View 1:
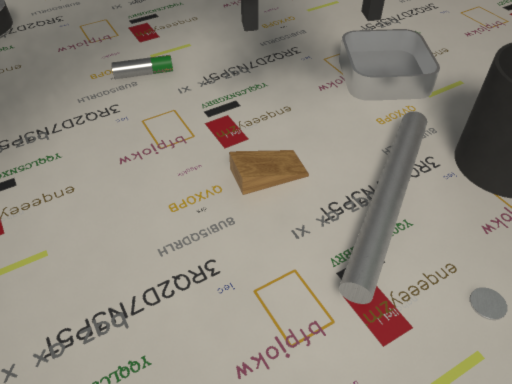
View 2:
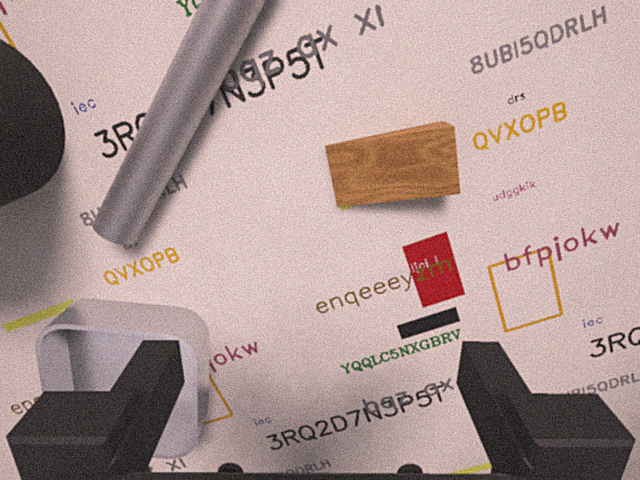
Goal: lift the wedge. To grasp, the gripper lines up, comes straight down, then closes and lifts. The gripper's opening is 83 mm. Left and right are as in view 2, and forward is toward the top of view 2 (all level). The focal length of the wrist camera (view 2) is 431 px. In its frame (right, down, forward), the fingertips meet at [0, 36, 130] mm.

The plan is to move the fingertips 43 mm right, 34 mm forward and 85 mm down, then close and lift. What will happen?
The fingers miss it, and close on air.

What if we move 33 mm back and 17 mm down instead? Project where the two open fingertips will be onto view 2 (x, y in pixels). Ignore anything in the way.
[207, 402] and [433, 403]

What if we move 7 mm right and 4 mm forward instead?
[204, 348] and [482, 349]
